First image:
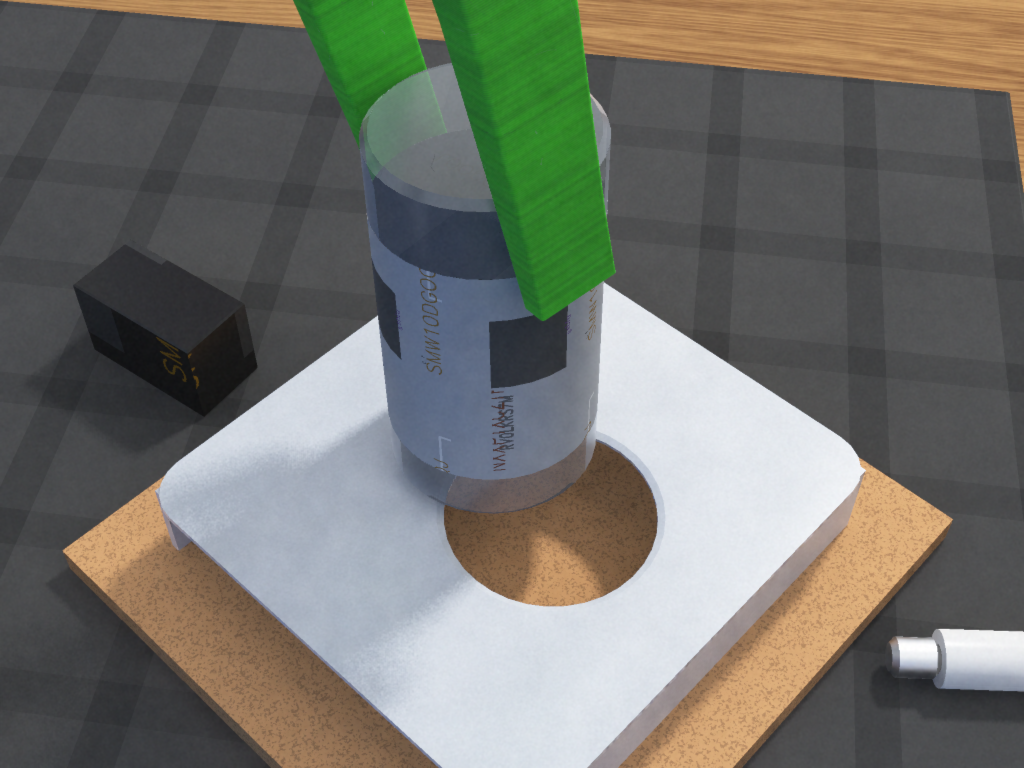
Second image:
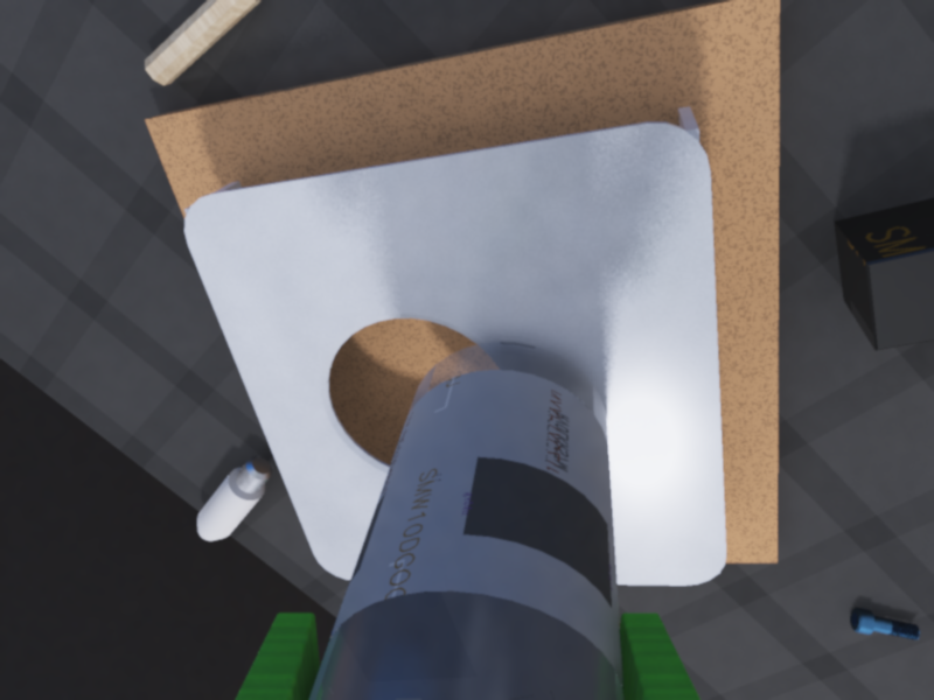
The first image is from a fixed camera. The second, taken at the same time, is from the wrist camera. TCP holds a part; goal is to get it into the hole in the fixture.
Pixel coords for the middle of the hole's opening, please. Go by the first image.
[550, 511]

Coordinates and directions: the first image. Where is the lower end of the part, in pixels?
[494, 437]

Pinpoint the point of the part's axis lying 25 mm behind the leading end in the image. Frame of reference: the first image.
[492, 378]

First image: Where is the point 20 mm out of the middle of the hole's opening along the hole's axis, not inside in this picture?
[552, 469]

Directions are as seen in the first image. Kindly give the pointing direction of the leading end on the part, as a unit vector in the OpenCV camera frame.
[0.01, 0.69, 0.72]

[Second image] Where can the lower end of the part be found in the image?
[508, 421]

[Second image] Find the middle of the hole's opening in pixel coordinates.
[417, 404]

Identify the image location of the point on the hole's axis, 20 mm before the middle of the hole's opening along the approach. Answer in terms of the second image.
[399, 443]

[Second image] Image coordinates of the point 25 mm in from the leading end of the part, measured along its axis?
[500, 477]

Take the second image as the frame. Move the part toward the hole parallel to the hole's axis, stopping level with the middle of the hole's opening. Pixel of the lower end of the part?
[509, 417]

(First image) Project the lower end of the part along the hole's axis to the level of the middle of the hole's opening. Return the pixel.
[494, 442]

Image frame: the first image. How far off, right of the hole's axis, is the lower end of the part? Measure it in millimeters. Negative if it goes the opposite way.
-17

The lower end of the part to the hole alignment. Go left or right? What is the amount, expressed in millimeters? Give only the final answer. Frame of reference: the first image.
17 mm right

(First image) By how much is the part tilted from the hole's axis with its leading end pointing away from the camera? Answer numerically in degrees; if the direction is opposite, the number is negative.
-3.9

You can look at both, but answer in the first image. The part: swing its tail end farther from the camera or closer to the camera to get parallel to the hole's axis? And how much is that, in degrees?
3.9° closer

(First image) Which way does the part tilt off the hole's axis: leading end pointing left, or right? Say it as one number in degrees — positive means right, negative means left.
0.9

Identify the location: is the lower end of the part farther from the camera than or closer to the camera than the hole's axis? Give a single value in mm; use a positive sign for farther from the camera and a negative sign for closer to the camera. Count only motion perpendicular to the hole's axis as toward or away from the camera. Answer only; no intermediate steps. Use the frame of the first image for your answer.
24

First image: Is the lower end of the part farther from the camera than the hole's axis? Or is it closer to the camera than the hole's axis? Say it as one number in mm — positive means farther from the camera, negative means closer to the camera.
24
